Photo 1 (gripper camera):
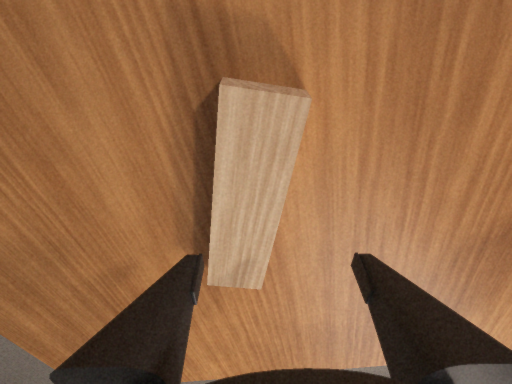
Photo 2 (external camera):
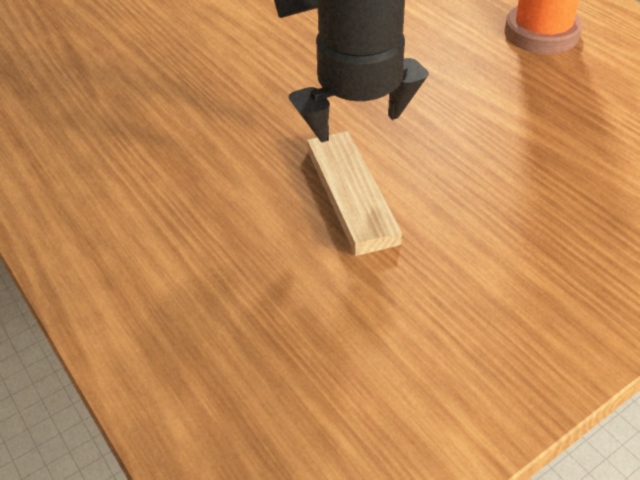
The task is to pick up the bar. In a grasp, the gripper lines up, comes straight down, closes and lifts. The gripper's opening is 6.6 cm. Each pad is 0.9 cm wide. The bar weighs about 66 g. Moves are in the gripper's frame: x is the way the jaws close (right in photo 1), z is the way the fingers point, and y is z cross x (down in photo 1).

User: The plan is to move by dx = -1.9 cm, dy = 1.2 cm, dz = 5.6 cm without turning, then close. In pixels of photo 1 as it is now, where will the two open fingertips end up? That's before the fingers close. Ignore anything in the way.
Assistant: (190, 203) and (291, 203)

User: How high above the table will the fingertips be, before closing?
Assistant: 0.9 cm

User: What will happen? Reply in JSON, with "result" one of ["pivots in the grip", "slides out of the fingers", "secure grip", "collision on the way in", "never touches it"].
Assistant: {"result": "secure grip"}

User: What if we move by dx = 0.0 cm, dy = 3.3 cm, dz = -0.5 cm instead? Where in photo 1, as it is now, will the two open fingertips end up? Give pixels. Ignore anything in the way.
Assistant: (210, 310) and (341, 310)

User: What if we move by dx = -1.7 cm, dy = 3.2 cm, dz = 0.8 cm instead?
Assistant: (182, 287) and (304, 286)

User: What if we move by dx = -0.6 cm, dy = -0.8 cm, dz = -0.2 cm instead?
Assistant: (186, 250) and (343, 249)

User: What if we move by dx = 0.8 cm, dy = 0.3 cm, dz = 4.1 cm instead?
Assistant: (228, 207) and (342, 207)

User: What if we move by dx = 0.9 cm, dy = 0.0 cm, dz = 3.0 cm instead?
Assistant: (230, 215) and (352, 214)

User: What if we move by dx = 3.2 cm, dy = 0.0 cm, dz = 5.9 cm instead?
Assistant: (268, 185) and (373, 185)

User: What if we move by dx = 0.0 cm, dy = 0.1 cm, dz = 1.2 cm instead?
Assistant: (207, 241) and (344, 241)
